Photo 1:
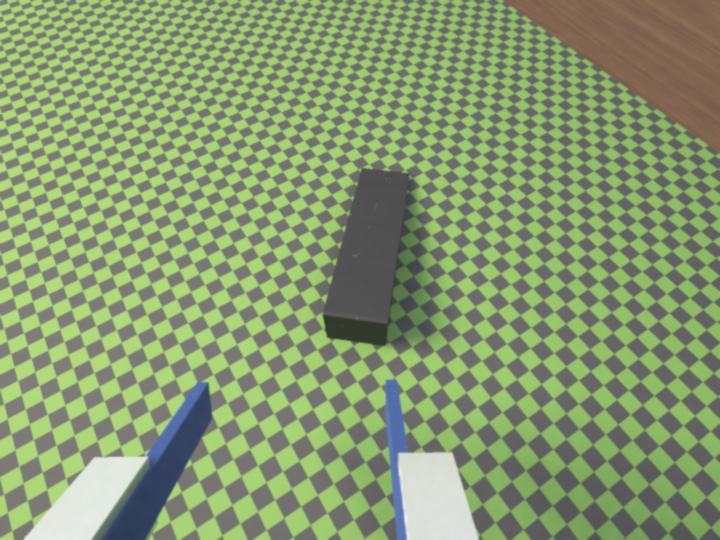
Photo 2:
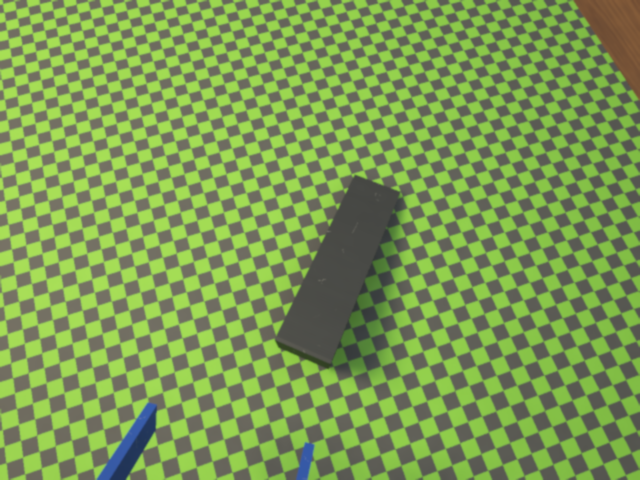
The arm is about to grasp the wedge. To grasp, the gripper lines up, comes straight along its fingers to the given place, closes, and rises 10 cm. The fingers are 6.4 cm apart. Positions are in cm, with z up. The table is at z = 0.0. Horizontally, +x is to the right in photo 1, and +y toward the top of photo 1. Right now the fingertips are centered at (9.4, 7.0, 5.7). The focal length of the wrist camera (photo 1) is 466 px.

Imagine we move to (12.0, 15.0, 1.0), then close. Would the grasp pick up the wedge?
Yes
